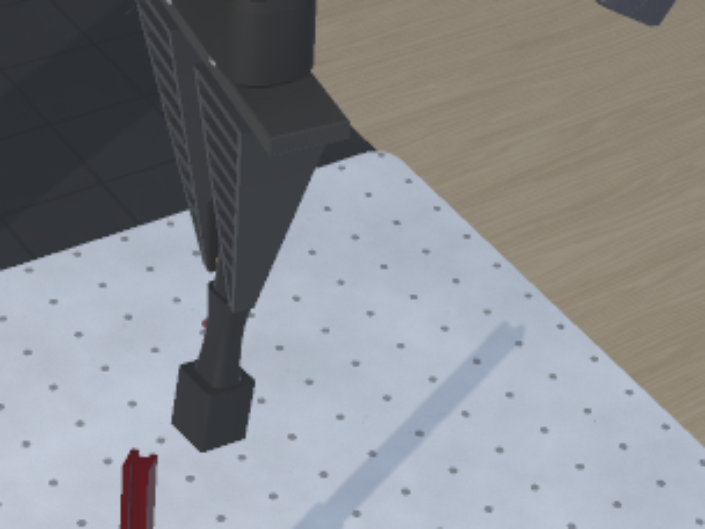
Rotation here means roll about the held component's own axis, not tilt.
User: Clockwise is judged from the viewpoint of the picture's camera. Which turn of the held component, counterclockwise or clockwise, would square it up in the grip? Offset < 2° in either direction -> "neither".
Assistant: clockwise
